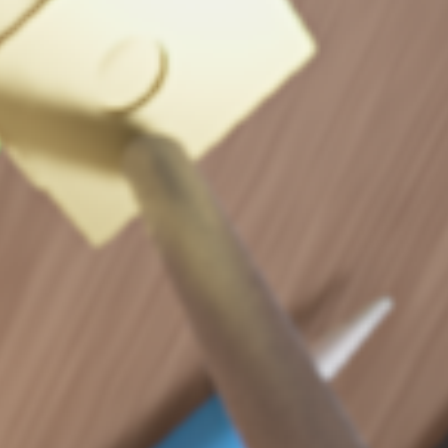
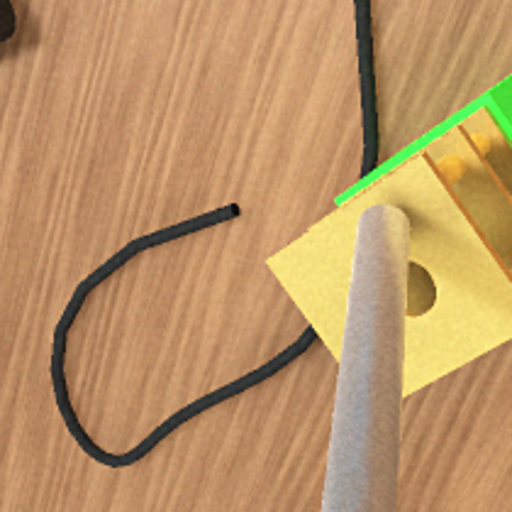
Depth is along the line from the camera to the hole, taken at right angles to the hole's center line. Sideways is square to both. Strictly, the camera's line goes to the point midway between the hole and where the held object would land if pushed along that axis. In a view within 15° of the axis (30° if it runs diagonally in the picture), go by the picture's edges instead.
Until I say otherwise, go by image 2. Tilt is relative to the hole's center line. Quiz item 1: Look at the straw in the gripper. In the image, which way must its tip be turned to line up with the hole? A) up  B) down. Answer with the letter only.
B

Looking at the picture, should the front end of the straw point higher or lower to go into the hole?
lower

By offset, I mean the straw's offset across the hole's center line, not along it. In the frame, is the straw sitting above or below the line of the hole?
Above

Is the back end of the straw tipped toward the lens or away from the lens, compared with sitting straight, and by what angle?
Toward the lens, 10°

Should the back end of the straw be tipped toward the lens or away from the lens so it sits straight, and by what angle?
Away from the lens, 10°
